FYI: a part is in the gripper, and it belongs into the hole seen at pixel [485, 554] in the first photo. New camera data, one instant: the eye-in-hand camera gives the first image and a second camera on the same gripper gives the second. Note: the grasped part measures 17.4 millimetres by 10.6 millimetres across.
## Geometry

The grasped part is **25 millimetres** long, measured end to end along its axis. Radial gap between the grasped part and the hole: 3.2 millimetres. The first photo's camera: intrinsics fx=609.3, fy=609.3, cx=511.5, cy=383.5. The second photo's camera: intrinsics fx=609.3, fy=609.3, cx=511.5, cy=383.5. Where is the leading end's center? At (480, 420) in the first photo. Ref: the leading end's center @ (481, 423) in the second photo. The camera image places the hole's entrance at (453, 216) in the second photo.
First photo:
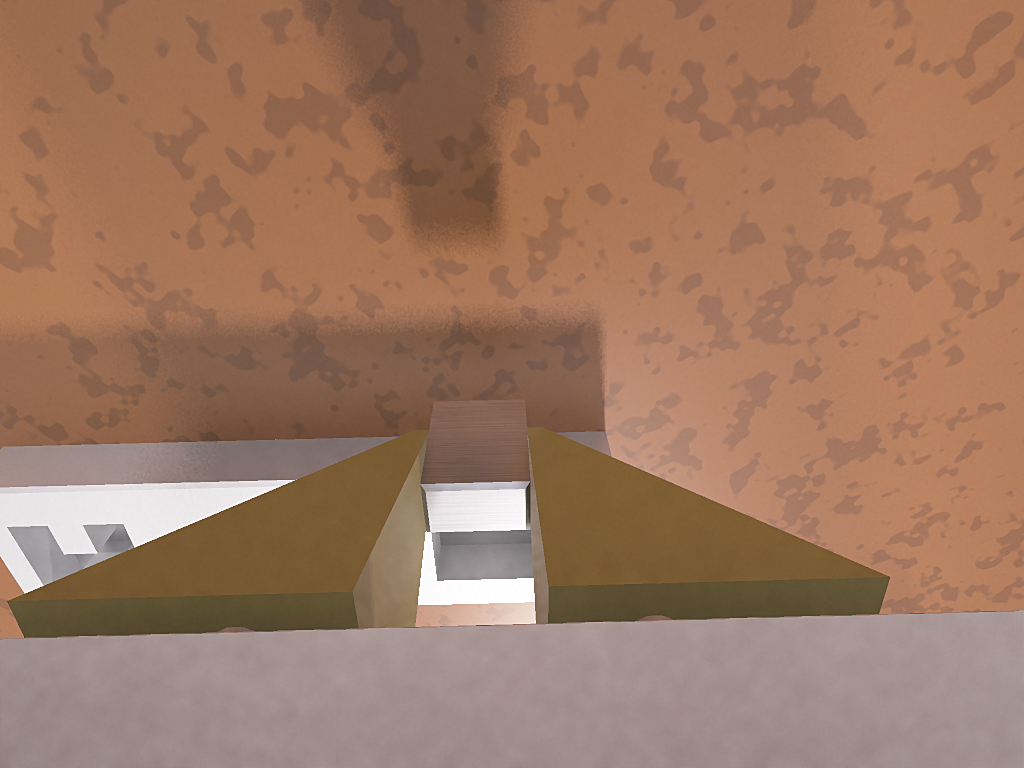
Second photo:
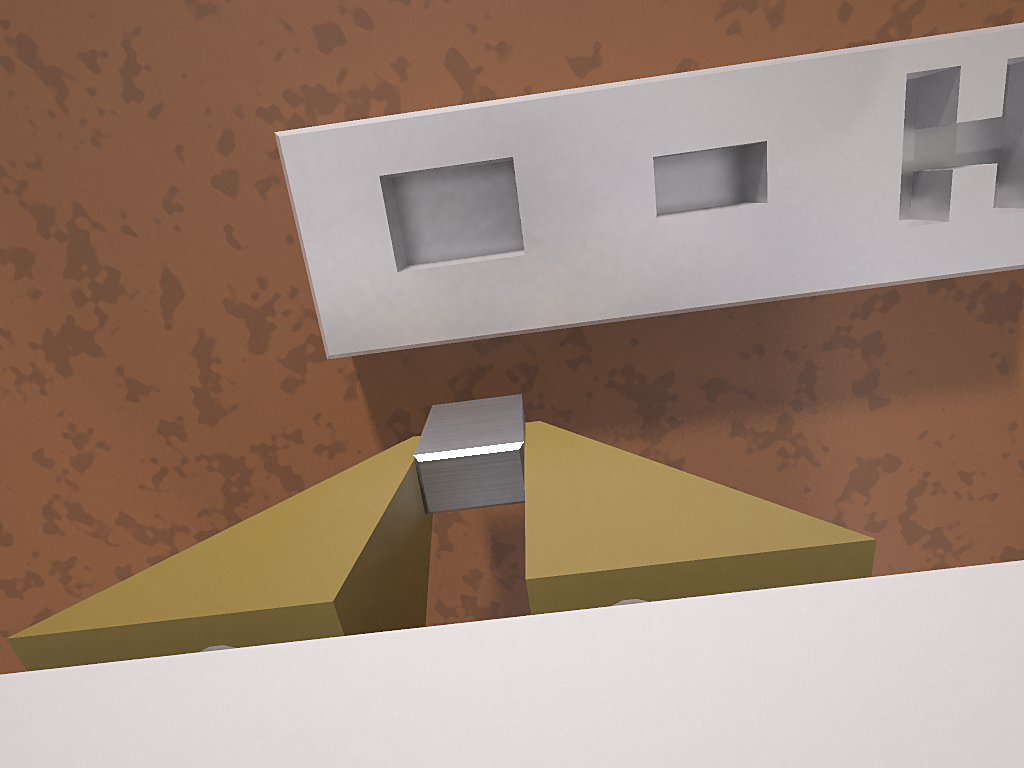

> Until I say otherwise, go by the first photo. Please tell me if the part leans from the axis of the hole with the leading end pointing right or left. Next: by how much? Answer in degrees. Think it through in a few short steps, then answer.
Leading end at (480, 420)
20 mm back along its center line: (477, 489)
If it were straight, that would be at (477, 489)
The difference has a component of 0.0 px left
At about 5.96 px/mm, that's 0.0 / 5.96 = 0.0 mm
Its back end leans asin(0.0 / 20) = 0° that way
Answer: 0°
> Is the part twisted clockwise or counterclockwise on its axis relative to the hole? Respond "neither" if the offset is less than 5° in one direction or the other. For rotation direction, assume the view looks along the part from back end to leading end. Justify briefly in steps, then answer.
Across its leading end, its midline runs from (440, 421) to (520, 419)
Matched to the hole, that would run from (440, 421) to (520, 419)
So it's rolled about 0°
Answer: neither
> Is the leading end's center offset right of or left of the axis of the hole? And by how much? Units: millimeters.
1.9 mm left
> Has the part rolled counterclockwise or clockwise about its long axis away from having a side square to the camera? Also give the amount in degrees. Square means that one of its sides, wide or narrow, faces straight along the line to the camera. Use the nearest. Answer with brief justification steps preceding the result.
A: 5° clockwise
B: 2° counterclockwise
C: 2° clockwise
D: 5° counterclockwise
Across its leading end, its midline runs from (440, 421) to (520, 419)
Square to the camera, that would run from (440, 418) to (520, 422)
So it's rolled about 5° counterclockwise
Answer: D
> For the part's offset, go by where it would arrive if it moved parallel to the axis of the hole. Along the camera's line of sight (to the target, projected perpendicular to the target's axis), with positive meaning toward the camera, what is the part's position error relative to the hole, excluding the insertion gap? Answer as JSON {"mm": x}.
{"mm": 39.4}
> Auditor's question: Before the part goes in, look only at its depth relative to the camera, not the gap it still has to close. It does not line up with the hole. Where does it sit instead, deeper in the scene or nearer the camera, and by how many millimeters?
Nearer the camera, 39.4 mm
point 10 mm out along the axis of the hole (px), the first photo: (484, 589)
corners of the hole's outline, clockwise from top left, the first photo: (430, 529), (536, 526), (536, 578), (437, 580)
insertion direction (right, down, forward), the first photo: [-0.02, -0.53, 0.85]
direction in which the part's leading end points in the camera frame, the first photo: [-0.02, -0.53, 0.85]
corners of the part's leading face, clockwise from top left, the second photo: (437, 407), (517, 397), (523, 439), (445, 449)
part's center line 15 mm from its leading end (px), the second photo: (476, 454)
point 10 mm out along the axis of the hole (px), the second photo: (447, 218)
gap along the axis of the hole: 1.8 mm
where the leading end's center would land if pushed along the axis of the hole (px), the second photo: (481, 420)
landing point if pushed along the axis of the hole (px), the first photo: (481, 415)
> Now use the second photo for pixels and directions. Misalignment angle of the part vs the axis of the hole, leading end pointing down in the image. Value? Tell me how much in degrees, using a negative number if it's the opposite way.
0
